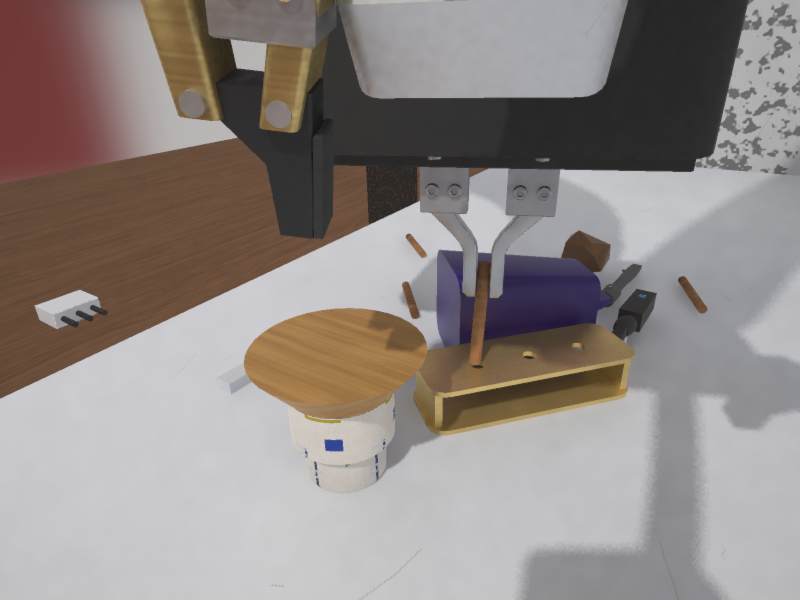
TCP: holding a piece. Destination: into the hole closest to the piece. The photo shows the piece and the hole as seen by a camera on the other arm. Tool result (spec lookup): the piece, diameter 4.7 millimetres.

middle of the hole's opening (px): (477, 364)
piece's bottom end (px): (474, 362)
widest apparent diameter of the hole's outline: 15 px
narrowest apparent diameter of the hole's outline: 8 px
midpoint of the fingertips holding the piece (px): (482, 295)
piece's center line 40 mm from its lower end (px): (484, 264)
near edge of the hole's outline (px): (477, 368)
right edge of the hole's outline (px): (485, 364)
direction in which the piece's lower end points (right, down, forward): [-0.06, 0.97, 0.26]
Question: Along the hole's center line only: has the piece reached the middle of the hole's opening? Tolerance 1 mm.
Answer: yes
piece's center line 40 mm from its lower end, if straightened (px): (479, 269)
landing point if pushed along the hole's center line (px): (474, 364)
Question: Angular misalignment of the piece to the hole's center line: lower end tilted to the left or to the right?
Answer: left
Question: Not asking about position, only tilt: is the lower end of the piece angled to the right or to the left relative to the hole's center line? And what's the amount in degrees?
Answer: left, 2.9°
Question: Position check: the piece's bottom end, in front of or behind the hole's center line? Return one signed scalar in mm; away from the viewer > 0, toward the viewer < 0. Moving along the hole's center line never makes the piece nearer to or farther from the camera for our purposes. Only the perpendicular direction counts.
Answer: 0.2
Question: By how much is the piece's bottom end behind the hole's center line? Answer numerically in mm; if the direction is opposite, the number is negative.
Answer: 0.2
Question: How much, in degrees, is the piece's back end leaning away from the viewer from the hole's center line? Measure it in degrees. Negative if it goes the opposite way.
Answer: 11.6
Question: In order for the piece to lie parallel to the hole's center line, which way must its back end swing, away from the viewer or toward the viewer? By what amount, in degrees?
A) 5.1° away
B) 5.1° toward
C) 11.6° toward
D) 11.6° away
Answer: C
